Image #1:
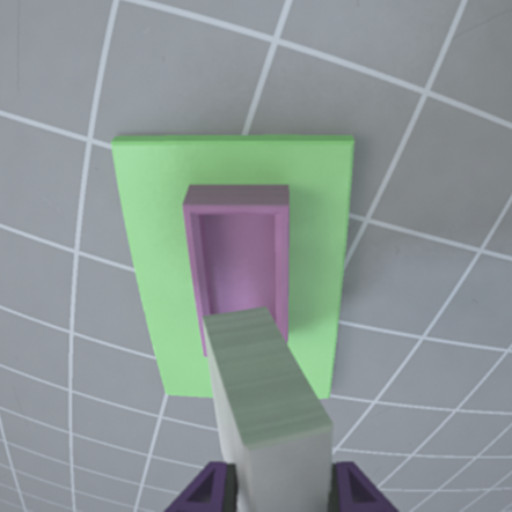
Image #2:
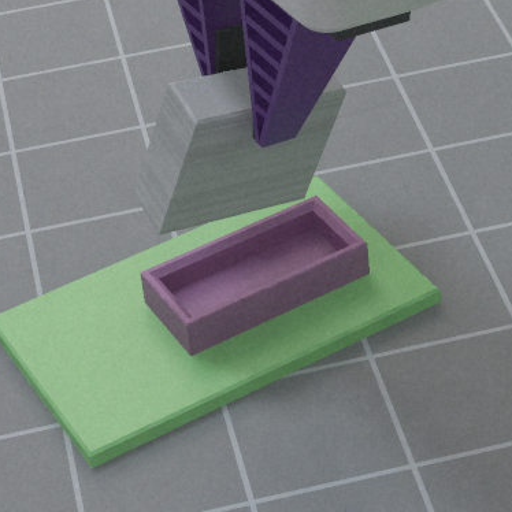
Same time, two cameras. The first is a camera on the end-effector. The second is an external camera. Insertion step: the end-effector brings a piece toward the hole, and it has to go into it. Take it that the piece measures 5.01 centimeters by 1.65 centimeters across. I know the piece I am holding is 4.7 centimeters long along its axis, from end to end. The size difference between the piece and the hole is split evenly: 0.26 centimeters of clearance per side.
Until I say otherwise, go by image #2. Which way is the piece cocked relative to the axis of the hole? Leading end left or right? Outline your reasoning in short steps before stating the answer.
Leading end at (219, 198)
30 mm back along its center line: (244, 127)
If it were straight, that would be at (209, 115)
The difference has a component of 33.8 px right
At about 3.5 px/mm, that's 33.8 / 3.5 = 9.7 mm
Its tail end leans asin(9.7 / 30) = 19° that way, so its leading end points left
Answer: left

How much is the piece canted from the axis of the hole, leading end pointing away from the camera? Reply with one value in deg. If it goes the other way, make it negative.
10

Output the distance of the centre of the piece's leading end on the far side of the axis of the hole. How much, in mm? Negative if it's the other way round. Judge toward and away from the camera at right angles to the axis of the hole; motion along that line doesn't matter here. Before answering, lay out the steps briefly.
Image #2: leading end at (219, 198), hole at (253, 257)
Image #1: leading end at (240, 384), hole at (240, 293)
Let g be the gap along the axis, d the offset away from image #2's camera, and s the offset to the right in image #2
s ≈ -8.2 mm
In image #2 it looks 18.3 mm out along the axis: 0.77 g + 0.64 d + 0.01 s = 18.3
In image #1 it looks 2.6 mm across the axis (right is positive): -0.95 d + 0.31 s = 2.6
Solving: g = 28.4 mm, d = -5.4 mm
Answer: -5.4
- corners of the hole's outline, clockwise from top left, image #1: (197, 218), (275, 218), (276, 351), (213, 350)
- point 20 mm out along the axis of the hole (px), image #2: (248, 205)
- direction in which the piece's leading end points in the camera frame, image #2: [-0.26, 0.73, 0.63]
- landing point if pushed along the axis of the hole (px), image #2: (228, 271)
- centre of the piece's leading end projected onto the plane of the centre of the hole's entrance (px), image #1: (246, 315)
